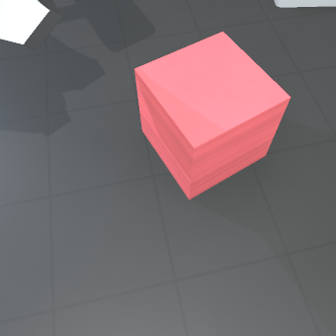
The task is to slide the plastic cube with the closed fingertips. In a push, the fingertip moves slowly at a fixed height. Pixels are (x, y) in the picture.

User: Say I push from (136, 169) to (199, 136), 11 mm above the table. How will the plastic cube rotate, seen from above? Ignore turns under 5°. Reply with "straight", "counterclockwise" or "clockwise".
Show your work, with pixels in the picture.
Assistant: In the picture, it goes mostly right.
The center of mass is at (205, 116). Projected to the push's height, it's at (203, 132).
The push's line passes through the center of mass.
Pushing right, through the center of mass, slides it with almost no turn.
Answer: straight
